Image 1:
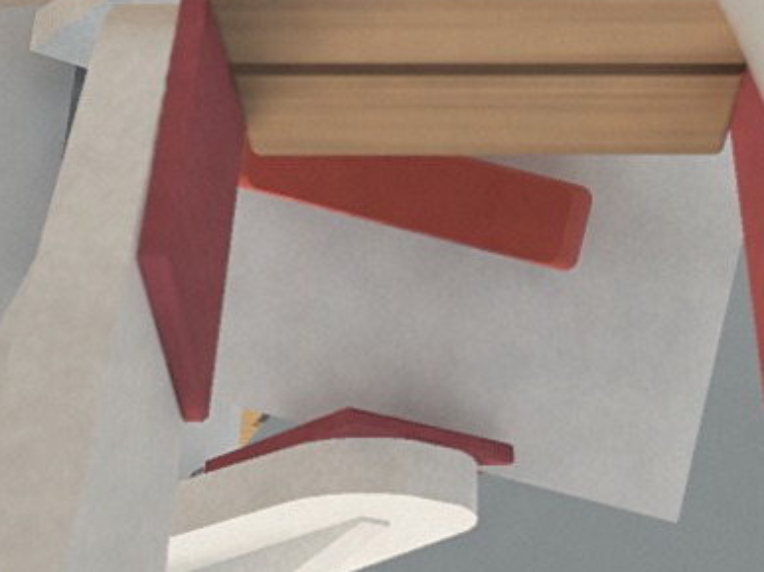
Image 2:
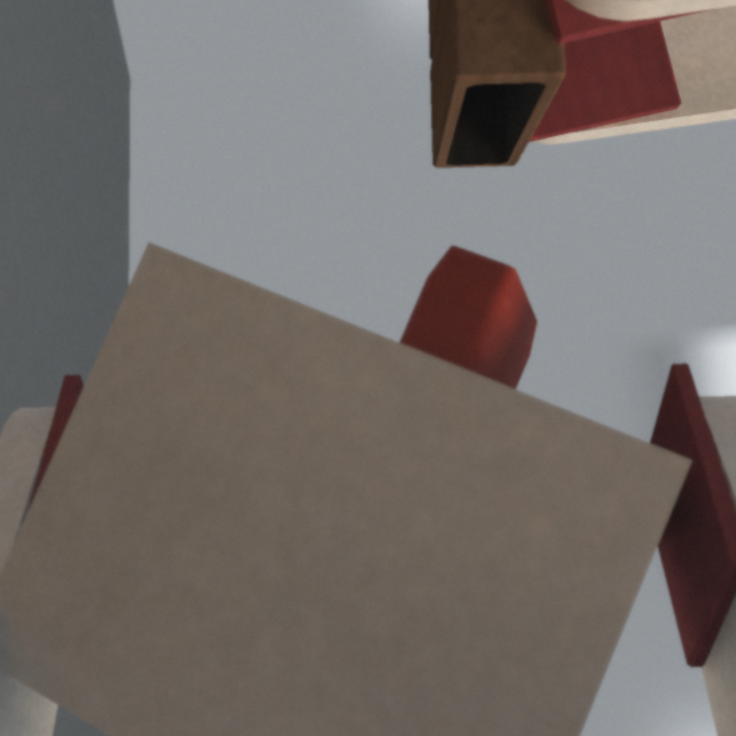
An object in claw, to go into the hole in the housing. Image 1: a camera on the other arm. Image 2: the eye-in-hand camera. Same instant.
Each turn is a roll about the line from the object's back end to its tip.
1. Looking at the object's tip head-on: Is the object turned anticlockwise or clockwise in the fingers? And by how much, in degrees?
14 deg clockwise

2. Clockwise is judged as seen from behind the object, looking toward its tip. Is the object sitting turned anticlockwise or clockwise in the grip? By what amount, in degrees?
14 deg anticlockwise
